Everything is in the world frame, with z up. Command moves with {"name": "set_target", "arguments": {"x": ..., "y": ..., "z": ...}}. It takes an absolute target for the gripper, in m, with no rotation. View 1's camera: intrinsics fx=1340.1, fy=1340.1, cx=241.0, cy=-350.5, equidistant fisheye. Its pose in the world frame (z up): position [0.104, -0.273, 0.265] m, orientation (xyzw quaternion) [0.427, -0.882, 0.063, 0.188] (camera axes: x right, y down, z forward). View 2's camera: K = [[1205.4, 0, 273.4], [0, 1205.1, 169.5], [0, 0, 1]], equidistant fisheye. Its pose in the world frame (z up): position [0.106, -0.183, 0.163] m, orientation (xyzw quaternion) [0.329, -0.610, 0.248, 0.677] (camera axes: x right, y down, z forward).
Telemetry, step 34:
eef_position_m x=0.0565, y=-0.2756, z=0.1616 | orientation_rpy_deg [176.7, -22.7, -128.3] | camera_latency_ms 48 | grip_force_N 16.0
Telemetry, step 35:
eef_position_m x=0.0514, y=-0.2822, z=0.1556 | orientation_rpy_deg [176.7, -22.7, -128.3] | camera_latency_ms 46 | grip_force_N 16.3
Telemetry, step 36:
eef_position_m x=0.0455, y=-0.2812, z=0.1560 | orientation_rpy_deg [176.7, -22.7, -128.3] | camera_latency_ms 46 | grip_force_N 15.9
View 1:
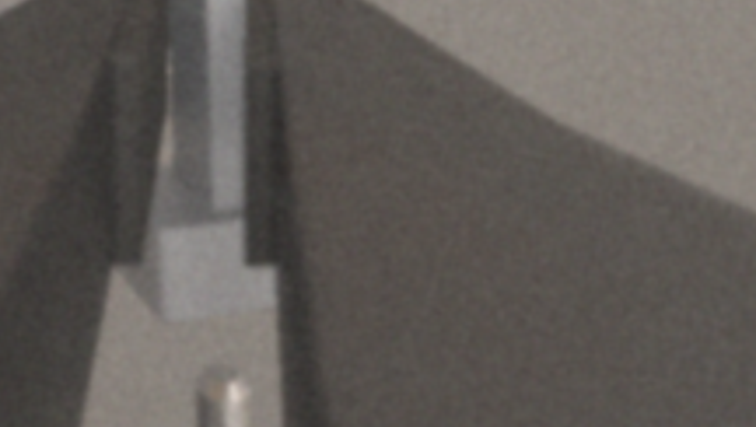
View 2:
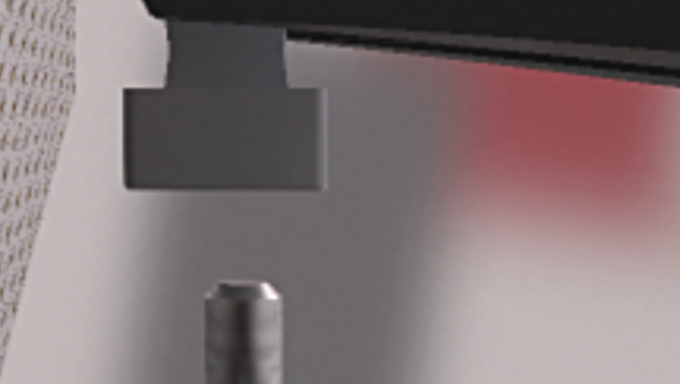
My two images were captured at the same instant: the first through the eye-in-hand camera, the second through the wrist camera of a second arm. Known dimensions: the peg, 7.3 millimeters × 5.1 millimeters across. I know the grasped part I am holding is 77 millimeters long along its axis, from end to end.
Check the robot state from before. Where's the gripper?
x=0.0455, y=-0.2812, z=0.1560
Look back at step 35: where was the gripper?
x=0.0514, y=-0.2822, z=0.1556
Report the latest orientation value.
[176.7, -22.7, -128.3]
